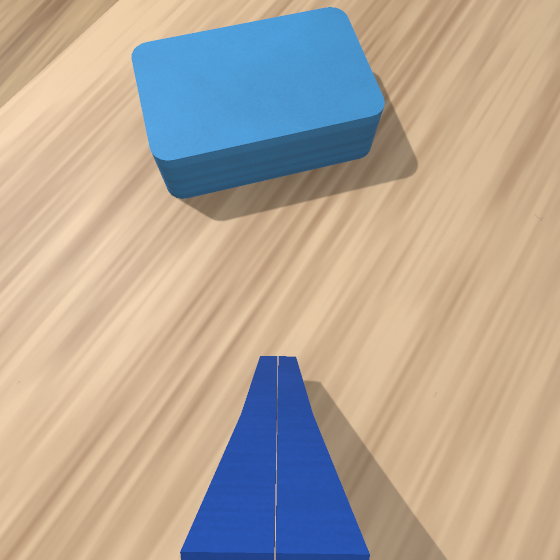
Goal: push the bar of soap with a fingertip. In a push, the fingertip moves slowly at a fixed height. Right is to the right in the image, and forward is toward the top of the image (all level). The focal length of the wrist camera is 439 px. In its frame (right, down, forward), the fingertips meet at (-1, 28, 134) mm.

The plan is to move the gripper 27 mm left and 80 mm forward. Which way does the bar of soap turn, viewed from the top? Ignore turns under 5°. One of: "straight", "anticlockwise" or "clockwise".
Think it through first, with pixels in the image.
The push goes from (277, 372) to (203, 152).
In the image, it goes mostly up.
The center of mass is at (256, 102). Projected to the push's height, it's at (257, 111).
The push's line passes left of the center of mass.
Pushing up, left of the center of mass, turns it clockwise.
Answer: clockwise
